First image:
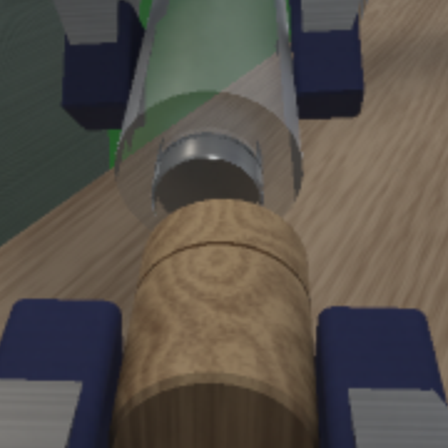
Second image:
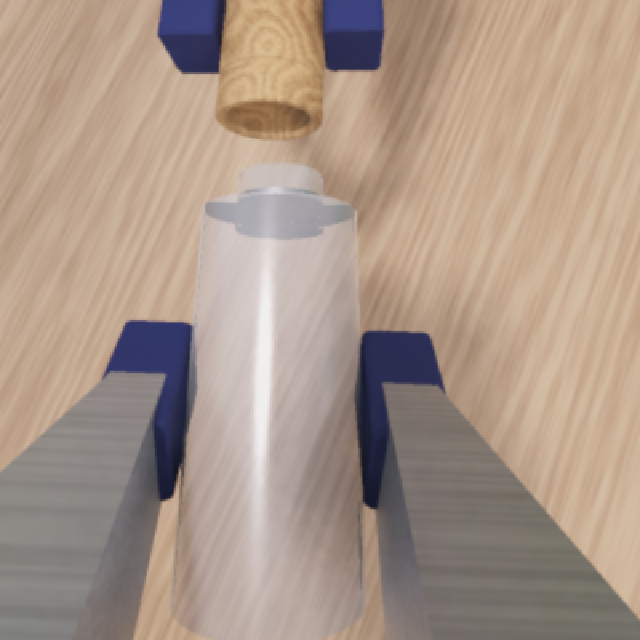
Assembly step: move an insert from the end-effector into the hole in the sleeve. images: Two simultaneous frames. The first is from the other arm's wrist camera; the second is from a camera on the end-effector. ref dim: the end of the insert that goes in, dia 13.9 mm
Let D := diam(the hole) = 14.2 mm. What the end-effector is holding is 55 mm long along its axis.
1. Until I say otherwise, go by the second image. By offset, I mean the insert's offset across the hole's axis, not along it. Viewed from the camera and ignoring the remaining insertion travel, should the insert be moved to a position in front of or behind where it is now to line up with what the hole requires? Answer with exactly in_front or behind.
behind

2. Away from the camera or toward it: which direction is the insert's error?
Toward the camera.

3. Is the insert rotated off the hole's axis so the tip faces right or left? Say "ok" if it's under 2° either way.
ok

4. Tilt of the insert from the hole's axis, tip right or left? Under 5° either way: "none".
none

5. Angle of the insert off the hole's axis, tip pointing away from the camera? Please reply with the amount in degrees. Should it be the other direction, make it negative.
0

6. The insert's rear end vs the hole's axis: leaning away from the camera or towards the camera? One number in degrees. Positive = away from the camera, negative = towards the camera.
0

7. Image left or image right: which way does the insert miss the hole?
Image right

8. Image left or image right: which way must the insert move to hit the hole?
Image left

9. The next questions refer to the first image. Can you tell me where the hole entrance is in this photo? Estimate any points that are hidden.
(225, 264)

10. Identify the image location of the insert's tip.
(207, 202)

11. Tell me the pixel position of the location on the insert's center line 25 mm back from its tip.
(213, 97)

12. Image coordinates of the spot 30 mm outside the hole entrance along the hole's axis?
(234, 120)

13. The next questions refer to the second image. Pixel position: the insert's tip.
(280, 175)

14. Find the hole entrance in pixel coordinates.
(268, 121)

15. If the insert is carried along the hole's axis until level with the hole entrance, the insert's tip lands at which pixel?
(283, 119)

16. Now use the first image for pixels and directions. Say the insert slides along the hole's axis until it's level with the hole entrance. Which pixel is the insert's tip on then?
(201, 258)

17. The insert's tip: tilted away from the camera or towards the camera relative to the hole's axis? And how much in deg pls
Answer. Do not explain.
0°
